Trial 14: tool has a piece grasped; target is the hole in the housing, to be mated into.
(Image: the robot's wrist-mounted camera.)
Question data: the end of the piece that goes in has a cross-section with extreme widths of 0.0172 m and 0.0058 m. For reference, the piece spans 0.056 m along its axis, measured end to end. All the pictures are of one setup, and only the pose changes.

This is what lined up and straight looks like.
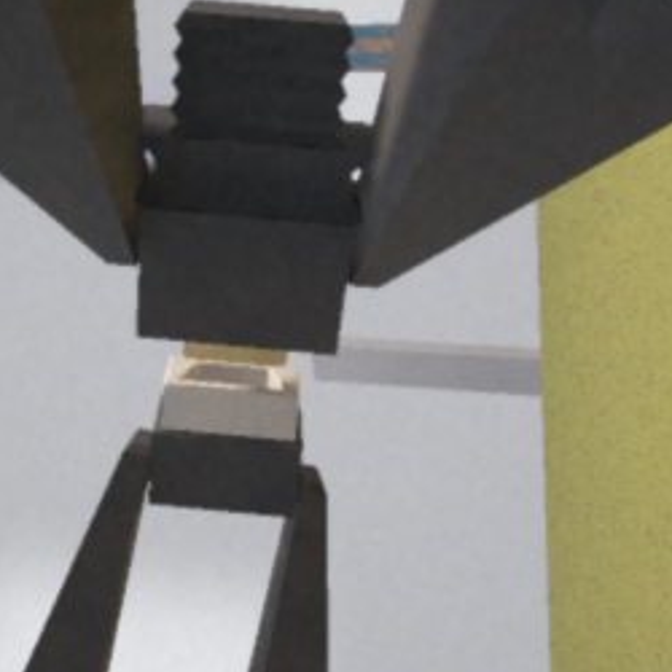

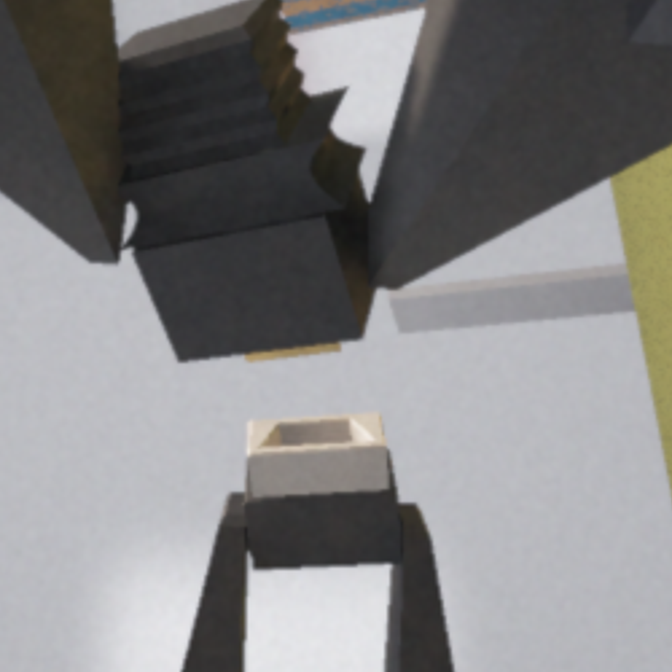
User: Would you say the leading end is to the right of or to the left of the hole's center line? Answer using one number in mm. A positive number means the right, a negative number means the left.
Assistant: -1.7

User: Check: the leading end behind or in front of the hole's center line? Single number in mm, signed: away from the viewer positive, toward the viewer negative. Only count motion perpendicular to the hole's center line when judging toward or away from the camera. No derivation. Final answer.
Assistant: +7.4

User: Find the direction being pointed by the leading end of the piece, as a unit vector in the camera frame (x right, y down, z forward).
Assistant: [0.33, 0.83, 0.45]

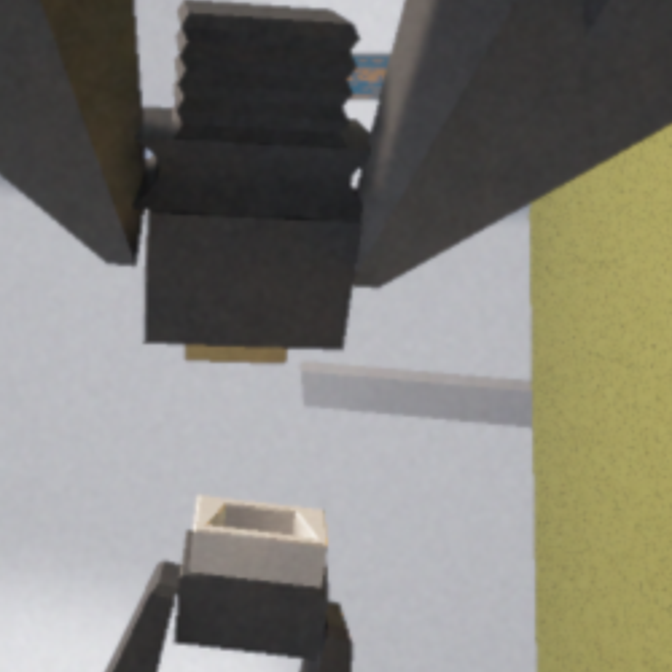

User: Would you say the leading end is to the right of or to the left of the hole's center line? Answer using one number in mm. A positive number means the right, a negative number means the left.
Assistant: -8.2

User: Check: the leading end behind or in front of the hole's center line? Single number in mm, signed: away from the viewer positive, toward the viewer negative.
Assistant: +7.7

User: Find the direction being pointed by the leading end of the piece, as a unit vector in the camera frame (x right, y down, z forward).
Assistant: [-0.07, 0.91, 0.41]
